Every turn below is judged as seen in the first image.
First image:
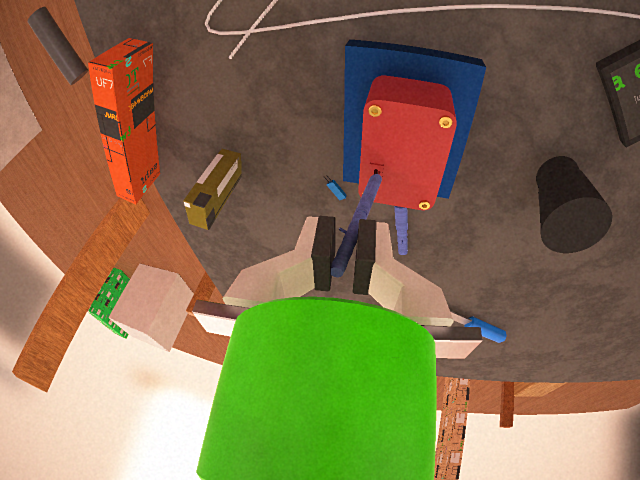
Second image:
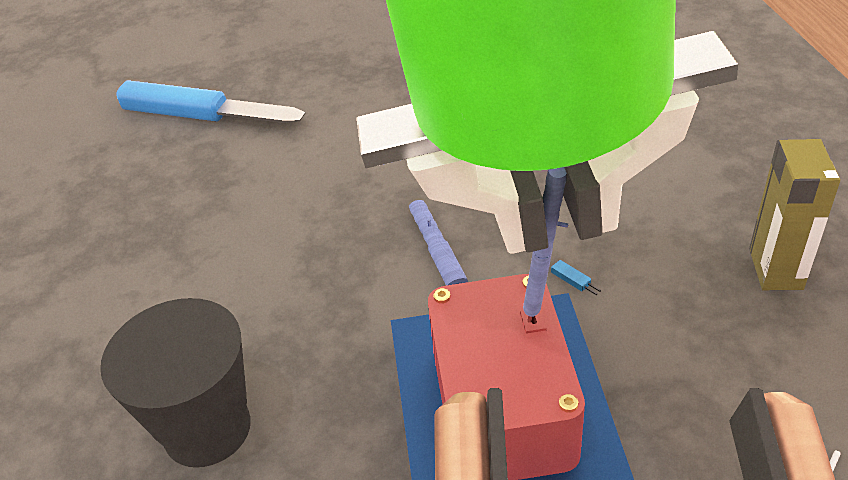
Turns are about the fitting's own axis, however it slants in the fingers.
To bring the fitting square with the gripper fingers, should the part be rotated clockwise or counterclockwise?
Counterclockwise
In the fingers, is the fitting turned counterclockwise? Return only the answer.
No
